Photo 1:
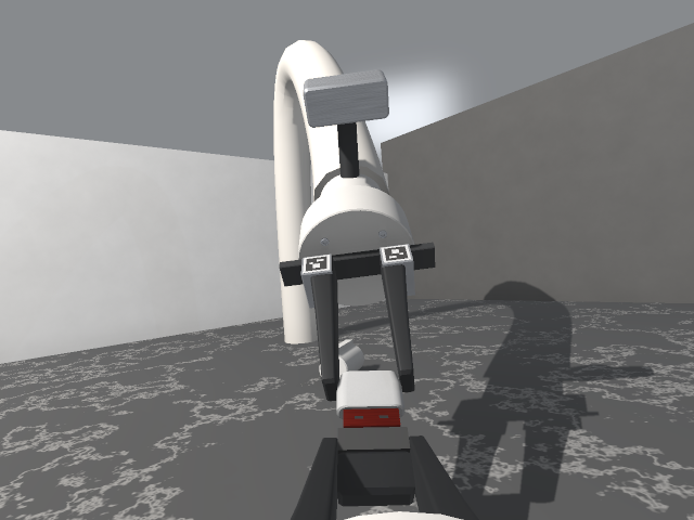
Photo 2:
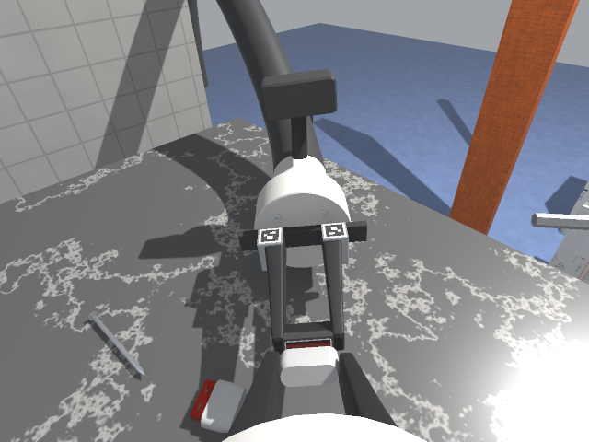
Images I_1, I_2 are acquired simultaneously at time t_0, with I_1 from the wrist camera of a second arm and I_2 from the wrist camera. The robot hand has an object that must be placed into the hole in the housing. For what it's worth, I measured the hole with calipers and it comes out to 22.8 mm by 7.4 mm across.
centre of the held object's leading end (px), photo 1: [371, 430]
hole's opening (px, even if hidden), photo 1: [372, 435]
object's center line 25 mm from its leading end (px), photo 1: [368, 379]
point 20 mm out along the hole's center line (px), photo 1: [369, 392]
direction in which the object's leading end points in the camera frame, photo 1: [0.01, 0.57, -0.82]
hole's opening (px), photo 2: [308, 348]
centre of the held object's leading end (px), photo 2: [308, 350]
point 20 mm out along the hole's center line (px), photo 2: [308, 366]
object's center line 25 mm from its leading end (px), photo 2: [309, 374]
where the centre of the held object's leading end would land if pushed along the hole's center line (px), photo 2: [308, 348]
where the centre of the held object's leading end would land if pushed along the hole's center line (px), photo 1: [372, 435]
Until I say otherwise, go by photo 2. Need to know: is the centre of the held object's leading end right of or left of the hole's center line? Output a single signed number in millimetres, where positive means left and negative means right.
0
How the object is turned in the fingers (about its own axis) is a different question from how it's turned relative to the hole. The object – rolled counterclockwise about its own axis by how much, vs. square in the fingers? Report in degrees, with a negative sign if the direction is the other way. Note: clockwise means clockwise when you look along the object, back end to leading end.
6.1
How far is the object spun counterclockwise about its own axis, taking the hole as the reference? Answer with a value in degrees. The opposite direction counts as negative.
0.0
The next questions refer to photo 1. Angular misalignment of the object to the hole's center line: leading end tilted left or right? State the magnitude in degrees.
0.0 degrees
